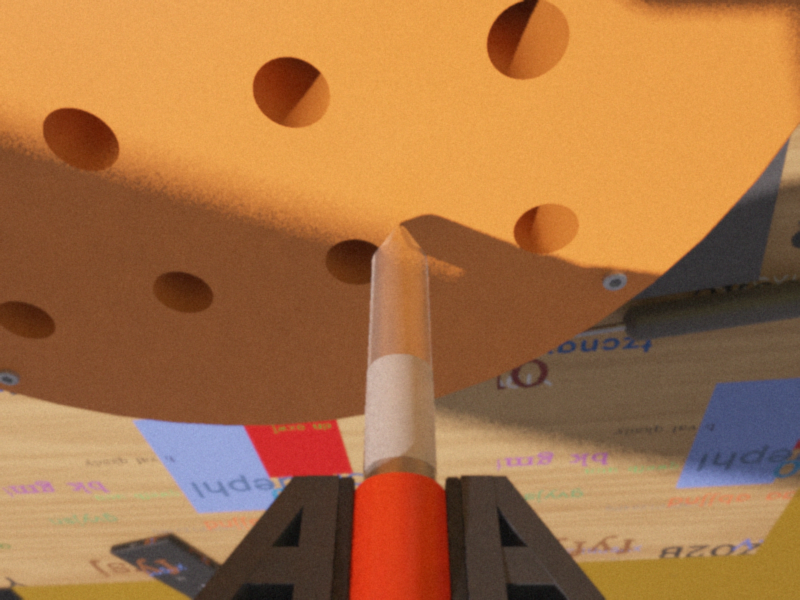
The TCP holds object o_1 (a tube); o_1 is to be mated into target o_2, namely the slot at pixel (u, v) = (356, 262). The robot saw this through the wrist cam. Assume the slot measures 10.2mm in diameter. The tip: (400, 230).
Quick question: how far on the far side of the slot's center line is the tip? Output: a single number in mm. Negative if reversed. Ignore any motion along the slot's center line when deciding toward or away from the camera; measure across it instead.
-8.6
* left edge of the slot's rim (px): (325, 261)
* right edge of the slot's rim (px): (387, 263)
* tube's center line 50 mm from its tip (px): (400, 552)
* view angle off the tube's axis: 40°
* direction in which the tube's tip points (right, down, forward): [0.00, -0.72, 0.70]
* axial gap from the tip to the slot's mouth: 1.8 mm
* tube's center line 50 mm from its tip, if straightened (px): (400, 552)
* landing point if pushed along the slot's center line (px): (400, 223)
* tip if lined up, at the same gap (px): (355, 270)
